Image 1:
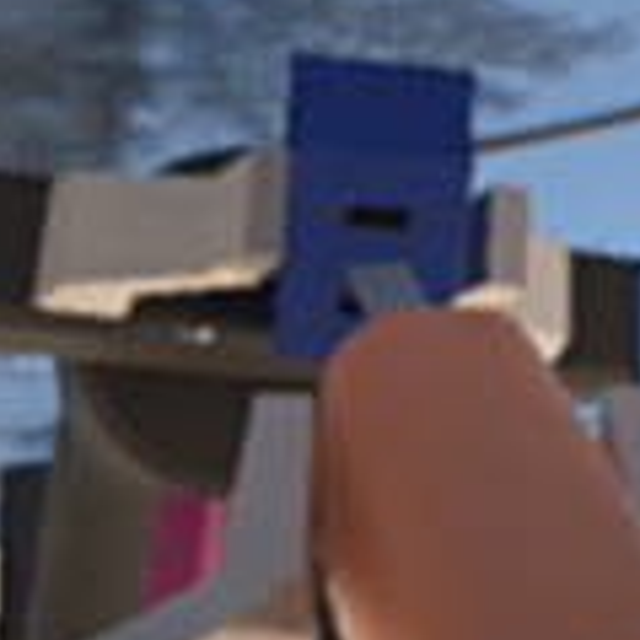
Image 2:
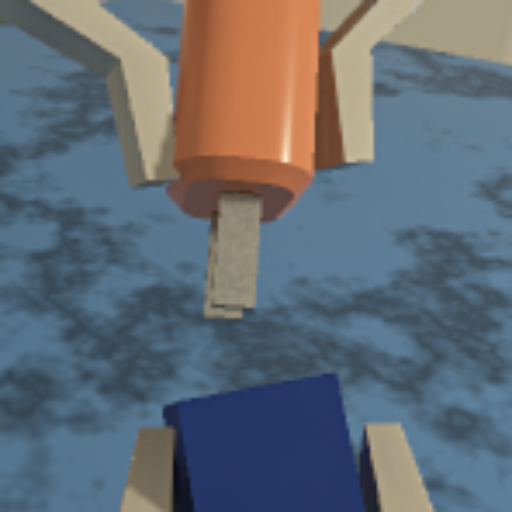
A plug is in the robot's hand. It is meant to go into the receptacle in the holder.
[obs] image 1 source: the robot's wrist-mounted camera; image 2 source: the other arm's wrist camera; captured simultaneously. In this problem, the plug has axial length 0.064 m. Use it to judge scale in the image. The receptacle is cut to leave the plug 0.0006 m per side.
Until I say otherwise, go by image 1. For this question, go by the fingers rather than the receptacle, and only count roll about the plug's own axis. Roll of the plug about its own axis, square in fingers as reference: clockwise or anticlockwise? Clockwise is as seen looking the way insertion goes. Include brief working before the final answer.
Across its tip, its midline runs from (345, 317) to (398, 315)
Square in the fingers, that would run from (345, 321) to (398, 312)
So it's rolled about 8° clockwise
Answer: clockwise
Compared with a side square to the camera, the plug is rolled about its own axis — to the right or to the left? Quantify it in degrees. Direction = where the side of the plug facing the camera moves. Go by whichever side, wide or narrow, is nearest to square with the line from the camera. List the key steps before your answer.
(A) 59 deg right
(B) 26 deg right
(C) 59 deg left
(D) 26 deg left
Across its tip, its midline runs from (345, 317) to (398, 315)
Square to the camera, that would run from (346, 327) to (397, 305)
So it's rolled about 26° to the right
Answer: B
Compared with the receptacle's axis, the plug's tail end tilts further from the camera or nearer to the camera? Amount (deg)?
2 deg further
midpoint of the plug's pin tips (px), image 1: (371, 316)
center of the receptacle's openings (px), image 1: (371, 263)
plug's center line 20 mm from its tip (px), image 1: (420, 429)
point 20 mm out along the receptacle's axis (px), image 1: (370, 359)
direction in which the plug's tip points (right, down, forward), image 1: [-0.26, -0.41, 0.87]
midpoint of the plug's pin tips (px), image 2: (227, 314)
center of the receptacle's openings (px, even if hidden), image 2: (240, 391)
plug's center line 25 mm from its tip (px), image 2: (237, 162)
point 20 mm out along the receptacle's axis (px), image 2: (217, 263)
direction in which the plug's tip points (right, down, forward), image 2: [-0.07, 0.96, -0.26]
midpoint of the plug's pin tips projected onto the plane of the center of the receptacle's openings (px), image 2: (241, 391)
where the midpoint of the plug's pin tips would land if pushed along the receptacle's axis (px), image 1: (372, 263)
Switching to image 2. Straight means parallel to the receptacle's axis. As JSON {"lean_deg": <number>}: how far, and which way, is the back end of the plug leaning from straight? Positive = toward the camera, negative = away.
{"lean_deg": -2}
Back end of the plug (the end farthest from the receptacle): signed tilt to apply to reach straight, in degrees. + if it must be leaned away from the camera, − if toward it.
-2°
